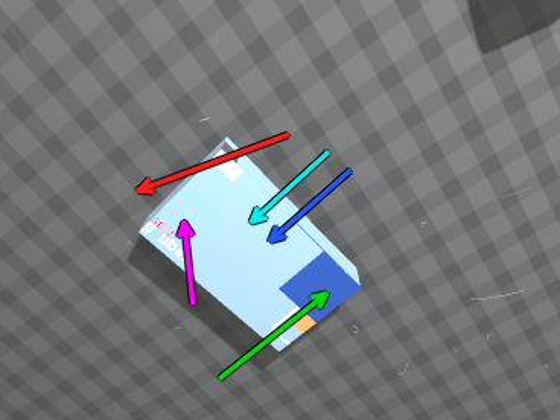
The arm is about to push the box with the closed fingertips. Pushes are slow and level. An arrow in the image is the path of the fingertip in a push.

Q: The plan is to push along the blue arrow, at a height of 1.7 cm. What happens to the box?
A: It slides along with almost no turn.
